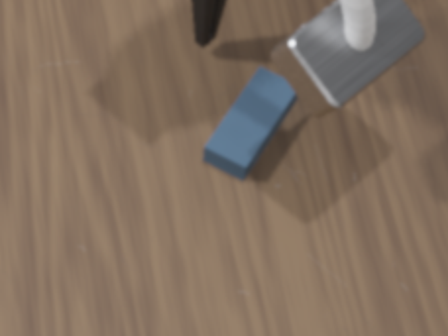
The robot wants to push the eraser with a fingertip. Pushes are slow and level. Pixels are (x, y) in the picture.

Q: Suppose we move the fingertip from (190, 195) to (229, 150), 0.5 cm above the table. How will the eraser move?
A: It slides along with almost no turn.
